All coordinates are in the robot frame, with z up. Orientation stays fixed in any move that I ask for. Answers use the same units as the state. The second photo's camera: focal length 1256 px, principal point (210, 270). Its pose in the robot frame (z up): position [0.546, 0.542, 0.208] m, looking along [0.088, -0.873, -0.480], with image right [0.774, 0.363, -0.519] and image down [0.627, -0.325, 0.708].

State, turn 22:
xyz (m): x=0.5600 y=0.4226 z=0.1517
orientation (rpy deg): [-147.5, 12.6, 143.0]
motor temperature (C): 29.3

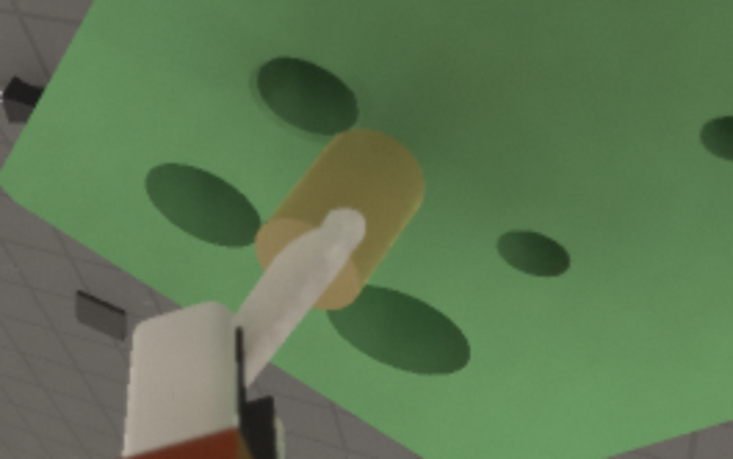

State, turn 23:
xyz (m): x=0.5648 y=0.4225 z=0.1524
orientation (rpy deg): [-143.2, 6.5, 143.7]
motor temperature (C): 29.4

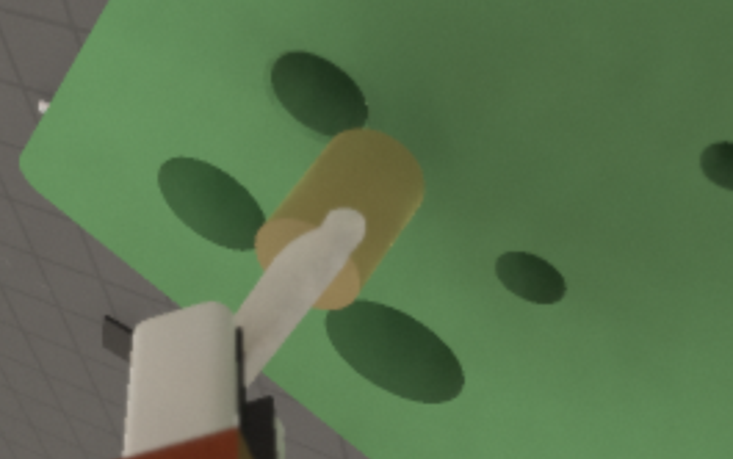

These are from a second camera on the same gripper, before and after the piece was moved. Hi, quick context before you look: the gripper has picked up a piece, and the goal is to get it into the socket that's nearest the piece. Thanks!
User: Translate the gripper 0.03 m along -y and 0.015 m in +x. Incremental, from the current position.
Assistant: x=0.0150 y=-0.0300 z=0.0000
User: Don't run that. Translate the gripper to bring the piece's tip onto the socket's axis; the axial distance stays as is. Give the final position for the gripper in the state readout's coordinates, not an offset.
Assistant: x=0.5541 y=0.4154 z=0.1524
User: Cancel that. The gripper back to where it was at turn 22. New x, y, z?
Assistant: x=0.5600 y=0.4226 z=0.1517
